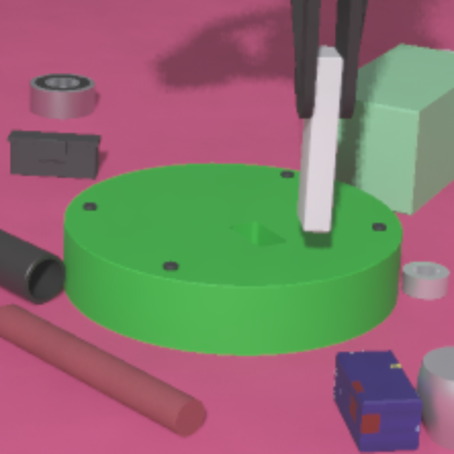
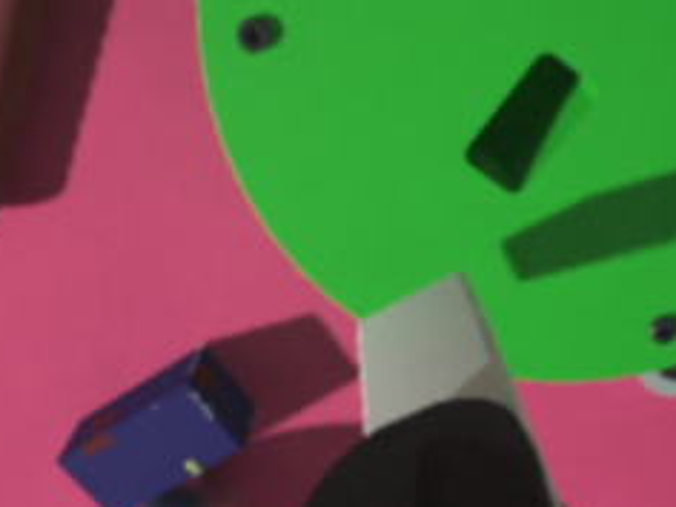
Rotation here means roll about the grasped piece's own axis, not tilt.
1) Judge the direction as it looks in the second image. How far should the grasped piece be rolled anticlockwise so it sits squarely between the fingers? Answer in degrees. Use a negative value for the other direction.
0
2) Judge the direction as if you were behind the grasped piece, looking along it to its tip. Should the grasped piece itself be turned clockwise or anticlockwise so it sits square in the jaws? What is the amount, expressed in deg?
0°
